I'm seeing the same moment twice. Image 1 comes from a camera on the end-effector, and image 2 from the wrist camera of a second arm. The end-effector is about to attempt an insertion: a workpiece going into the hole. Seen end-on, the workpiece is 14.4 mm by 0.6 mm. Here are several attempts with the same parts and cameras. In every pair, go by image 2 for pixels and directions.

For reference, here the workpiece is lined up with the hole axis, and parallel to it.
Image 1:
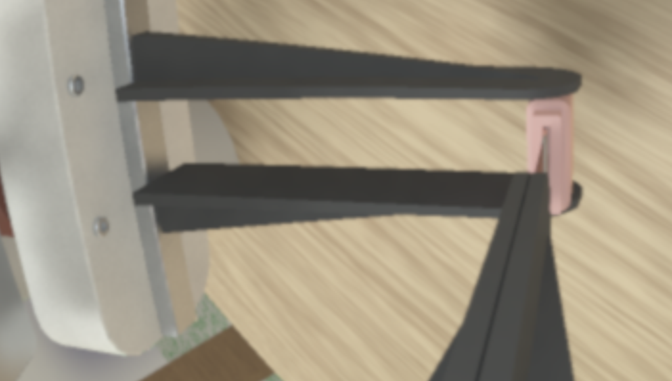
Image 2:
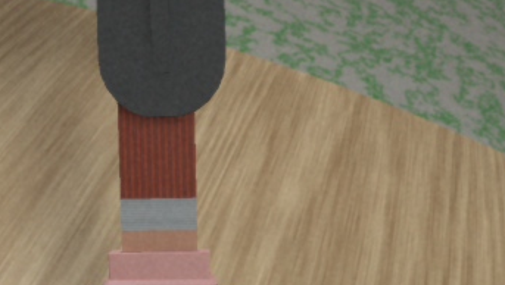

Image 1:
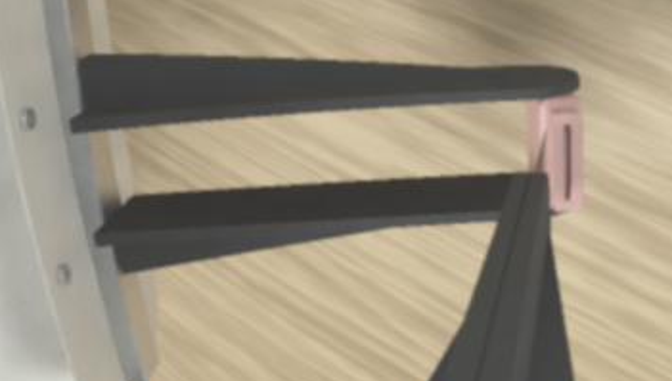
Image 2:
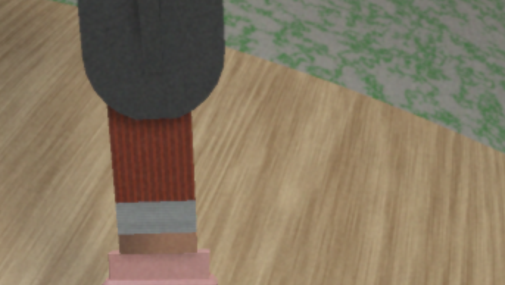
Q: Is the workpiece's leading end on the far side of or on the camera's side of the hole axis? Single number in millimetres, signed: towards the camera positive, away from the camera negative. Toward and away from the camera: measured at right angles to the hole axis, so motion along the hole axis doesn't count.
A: 4.1
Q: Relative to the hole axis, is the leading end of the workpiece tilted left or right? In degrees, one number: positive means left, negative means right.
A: -2
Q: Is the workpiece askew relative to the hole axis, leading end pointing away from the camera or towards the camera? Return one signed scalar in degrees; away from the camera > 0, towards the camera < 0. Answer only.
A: 14
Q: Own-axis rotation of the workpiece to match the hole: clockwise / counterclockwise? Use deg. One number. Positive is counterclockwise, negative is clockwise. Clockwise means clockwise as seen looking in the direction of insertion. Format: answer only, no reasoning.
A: 1

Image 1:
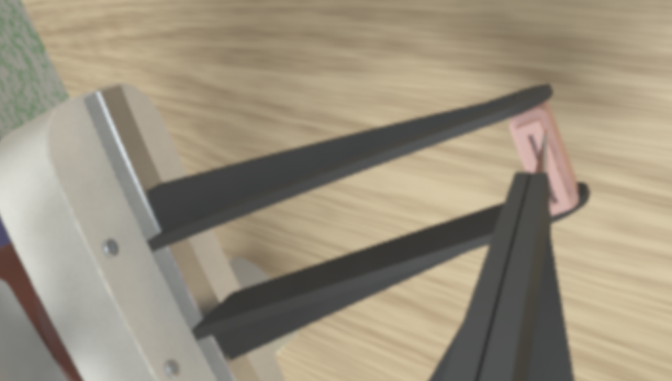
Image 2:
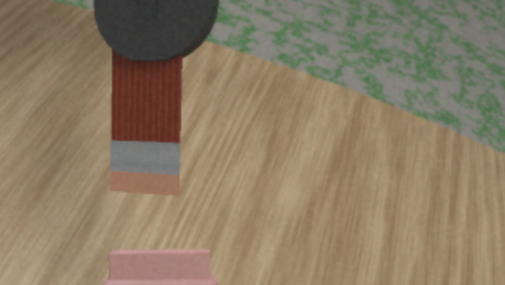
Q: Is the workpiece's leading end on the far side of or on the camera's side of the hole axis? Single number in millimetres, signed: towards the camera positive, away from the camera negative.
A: -2.2
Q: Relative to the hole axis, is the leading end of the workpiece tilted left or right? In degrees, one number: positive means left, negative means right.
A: 3
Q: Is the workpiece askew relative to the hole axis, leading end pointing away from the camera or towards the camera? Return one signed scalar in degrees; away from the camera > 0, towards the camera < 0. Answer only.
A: 4
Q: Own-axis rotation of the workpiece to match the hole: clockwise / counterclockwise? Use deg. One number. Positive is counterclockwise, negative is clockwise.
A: 20
